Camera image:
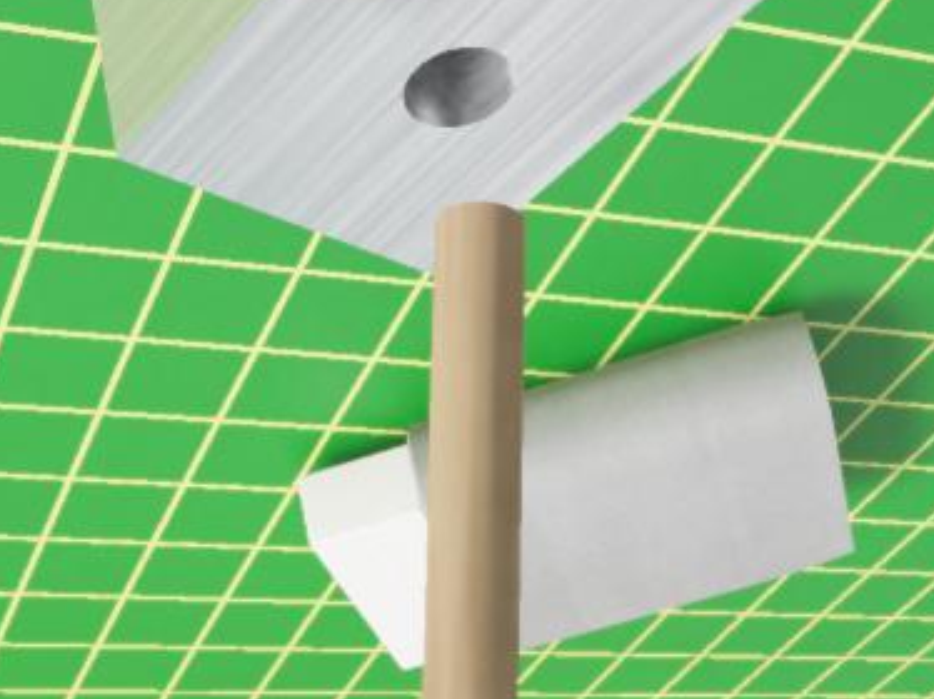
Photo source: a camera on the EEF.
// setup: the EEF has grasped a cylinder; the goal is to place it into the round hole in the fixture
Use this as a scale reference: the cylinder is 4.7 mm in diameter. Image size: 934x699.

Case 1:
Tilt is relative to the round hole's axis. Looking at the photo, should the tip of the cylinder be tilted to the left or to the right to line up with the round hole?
To the left.

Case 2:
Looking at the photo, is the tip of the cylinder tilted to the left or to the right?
To the right.

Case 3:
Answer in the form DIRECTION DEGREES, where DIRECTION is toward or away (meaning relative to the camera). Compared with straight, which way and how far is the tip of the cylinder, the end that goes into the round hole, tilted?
toward 9
